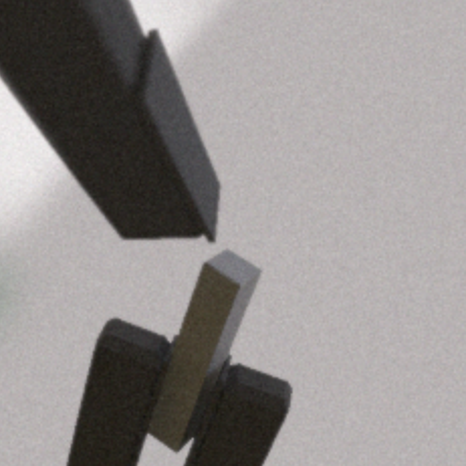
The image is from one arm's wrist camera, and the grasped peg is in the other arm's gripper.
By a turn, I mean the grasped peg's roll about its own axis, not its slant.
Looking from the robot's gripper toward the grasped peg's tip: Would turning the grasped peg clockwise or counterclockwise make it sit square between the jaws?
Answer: Clockwise

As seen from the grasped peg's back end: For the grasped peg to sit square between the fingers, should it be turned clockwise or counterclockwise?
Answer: Clockwise

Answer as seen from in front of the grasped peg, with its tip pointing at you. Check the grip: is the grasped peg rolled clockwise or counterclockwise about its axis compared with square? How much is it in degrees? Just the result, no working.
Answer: 22° clockwise
